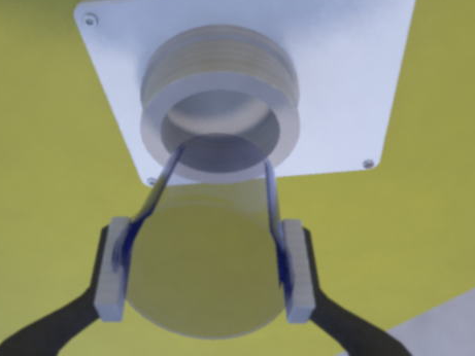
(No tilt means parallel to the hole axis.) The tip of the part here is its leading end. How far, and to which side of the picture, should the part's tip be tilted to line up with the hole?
6° to the left
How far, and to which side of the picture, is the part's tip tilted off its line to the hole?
6° to the right
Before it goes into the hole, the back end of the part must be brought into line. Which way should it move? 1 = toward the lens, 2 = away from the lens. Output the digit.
2
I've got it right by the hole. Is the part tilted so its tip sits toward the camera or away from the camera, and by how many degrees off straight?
Tip away from the camera, 20°
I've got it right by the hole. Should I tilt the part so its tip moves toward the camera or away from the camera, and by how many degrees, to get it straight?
Tip toward the camera, 20°
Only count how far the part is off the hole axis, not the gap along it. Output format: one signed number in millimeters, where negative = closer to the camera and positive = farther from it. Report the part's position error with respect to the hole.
1.7
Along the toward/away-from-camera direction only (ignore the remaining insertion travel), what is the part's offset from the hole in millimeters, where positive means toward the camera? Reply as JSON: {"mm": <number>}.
{"mm": -1.7}
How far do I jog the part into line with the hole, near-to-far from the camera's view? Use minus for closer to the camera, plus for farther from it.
-1.7 mm
